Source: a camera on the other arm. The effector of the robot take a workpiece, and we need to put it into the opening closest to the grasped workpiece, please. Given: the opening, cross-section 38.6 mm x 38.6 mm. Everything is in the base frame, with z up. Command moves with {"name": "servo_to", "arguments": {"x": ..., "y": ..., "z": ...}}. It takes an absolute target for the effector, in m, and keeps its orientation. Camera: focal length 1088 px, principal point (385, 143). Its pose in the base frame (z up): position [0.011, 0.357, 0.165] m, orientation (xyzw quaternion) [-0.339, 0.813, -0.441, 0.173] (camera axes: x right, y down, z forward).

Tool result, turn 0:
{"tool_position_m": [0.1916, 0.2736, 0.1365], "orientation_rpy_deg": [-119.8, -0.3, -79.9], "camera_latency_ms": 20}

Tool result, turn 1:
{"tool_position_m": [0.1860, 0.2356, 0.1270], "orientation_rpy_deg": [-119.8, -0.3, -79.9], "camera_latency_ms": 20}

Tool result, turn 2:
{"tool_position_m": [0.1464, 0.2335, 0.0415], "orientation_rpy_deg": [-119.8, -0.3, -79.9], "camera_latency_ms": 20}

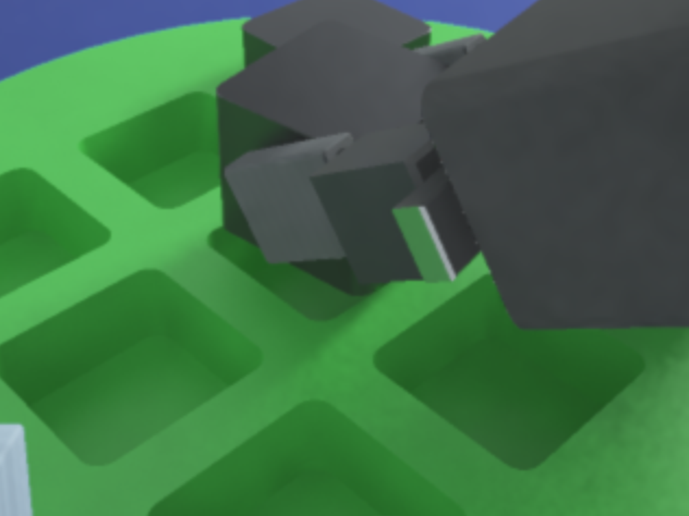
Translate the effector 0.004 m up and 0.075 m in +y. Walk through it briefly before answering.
Now at [0.1464, 0.2335, 0.0415]
Move by [0.0000, 0.0750, 0.0040]
x: 0.1464 + 0.0000 = 0.1464
y: 0.2335 + 0.0750 = 0.3085
z: 0.0415 + 0.0040 = 0.0455
=> {"name": "servo_to", "arguments": {"x": 0.1464, "y": 0.3085, "z": 0.0455}}
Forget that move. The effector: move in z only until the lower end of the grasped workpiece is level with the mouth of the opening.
{"name": "servo_to", "arguments": {"x": 0.1464, "y": 0.2335, "z": 0.0347}}
